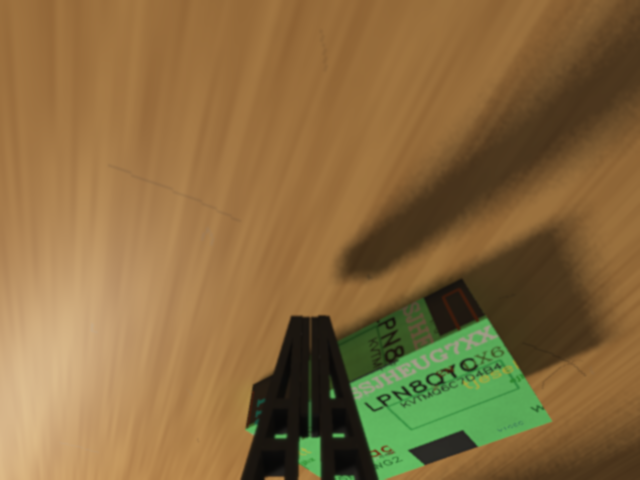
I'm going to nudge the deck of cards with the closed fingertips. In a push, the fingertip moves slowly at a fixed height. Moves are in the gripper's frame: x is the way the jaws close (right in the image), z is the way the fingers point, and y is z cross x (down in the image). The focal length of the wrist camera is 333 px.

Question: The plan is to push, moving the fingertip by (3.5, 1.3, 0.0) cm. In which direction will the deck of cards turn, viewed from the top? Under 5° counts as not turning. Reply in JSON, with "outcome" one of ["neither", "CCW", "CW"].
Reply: {"outcome": "CW"}

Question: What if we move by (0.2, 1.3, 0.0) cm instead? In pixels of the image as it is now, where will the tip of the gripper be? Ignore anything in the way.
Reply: (316, 356)

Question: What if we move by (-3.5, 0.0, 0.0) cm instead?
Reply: (187, 327)

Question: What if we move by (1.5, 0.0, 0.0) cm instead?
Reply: (362, 326)

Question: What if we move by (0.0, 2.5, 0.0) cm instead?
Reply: (310, 381)
